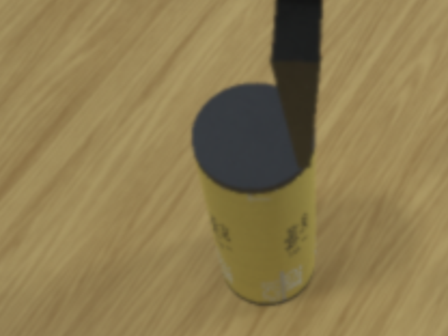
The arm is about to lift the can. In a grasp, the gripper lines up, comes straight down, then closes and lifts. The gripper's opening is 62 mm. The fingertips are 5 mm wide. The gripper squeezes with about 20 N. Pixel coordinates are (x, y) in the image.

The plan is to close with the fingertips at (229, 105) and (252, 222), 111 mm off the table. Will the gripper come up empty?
No
